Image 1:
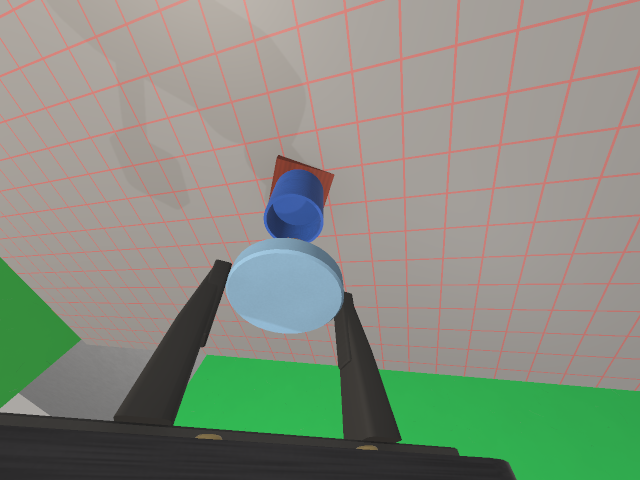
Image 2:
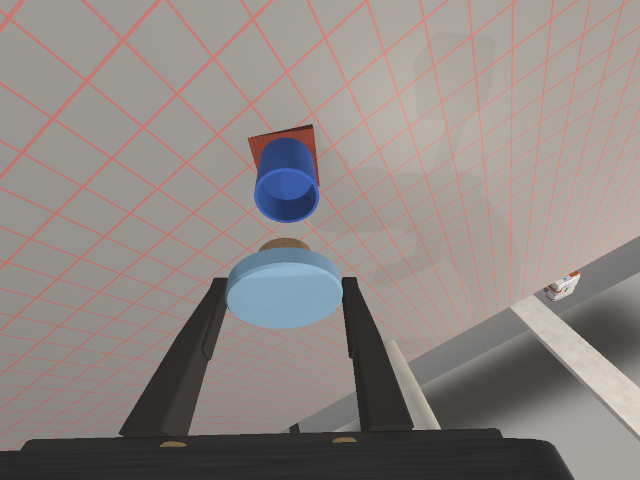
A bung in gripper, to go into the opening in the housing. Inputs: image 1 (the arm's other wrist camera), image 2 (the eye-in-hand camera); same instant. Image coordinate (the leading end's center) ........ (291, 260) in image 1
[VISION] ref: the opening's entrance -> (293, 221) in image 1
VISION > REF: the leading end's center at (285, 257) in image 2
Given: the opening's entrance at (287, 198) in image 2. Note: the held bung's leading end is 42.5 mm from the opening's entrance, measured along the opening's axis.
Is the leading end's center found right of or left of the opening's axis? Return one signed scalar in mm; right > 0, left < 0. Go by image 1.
2.6

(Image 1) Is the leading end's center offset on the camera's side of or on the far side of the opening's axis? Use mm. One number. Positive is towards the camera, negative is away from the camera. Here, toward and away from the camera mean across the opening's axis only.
4.6

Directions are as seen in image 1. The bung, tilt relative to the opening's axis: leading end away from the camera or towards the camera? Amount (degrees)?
away, 1°
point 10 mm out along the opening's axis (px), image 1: (291, 230)
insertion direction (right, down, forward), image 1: [0.02, -0.57, 0.82]
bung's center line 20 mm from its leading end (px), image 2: (285, 293)
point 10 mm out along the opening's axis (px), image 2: (287, 208)
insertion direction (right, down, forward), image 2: [-0.10, -0.68, 0.73]
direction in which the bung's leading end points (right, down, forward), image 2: [-0.11, -0.69, 0.71]
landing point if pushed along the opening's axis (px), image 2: (284, 205)
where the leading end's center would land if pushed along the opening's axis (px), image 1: (298, 216)

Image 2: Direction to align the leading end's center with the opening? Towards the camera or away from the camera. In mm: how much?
towards, 5.1 mm

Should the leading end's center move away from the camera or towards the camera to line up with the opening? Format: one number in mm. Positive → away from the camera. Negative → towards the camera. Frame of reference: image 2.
-5.1
